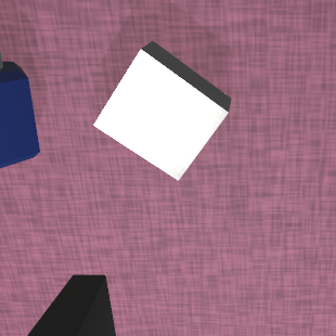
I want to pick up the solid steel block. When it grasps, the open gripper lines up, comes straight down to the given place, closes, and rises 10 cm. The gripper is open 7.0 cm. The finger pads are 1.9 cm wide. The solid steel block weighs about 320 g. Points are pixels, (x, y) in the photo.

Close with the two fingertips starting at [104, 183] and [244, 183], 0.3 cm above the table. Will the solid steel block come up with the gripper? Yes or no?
No
